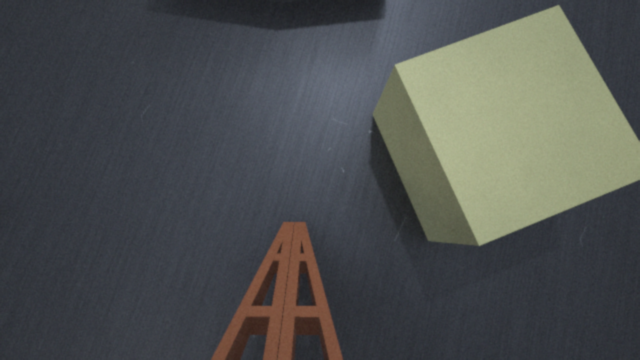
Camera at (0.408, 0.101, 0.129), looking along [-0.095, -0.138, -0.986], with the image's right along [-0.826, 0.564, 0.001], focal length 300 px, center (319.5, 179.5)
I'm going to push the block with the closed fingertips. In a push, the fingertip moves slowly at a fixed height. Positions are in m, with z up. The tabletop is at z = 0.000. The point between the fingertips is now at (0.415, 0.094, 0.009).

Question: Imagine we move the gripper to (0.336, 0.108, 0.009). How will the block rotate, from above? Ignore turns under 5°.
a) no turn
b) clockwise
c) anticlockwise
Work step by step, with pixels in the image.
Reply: The push goes from (294, 225) to (471, 145).
In the image, it goes mostly right.
The center of mass is at (485, 137). Projected to the push's height, it's at (470, 146).
The push's line passes through the center of mass.
Pushing right, through the center of mass, slides it with almost no turn.
Answer: a
